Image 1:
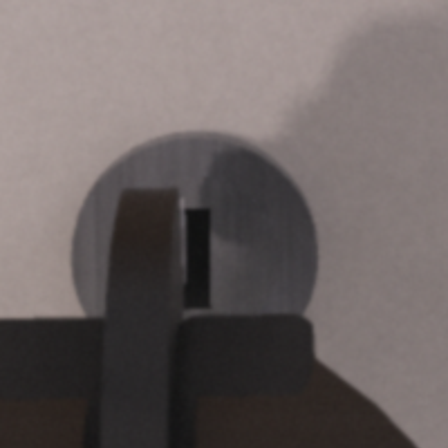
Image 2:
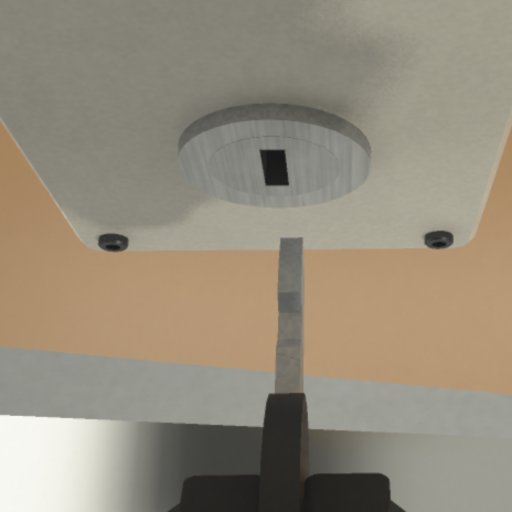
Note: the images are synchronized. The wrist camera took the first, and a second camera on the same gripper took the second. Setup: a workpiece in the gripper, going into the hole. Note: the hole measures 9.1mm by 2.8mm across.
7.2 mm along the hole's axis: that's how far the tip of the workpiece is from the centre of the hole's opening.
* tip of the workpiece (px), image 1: (169, 238)
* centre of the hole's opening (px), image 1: (194, 259)
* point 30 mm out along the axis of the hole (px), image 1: (183, 420)
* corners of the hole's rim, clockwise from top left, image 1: (178, 208), (210, 208), (211, 309), (179, 309)
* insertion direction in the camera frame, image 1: [-0.02, -0.08, 1.00]
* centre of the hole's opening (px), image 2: (274, 168)
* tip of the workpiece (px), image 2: (292, 242)
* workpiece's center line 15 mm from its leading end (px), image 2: (290, 371)
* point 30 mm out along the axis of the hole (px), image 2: (267, 438)
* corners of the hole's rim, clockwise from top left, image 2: (259, 149), (285, 148), (289, 185), (265, 185)
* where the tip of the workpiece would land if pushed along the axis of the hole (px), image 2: (293, 185)
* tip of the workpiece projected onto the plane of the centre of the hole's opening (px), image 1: (173, 209)
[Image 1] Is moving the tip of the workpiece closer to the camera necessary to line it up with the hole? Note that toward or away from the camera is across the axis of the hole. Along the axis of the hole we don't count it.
no
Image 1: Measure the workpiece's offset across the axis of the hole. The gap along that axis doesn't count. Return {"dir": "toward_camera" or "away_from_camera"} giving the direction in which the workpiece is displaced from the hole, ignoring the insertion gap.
{"dir": "toward_camera"}
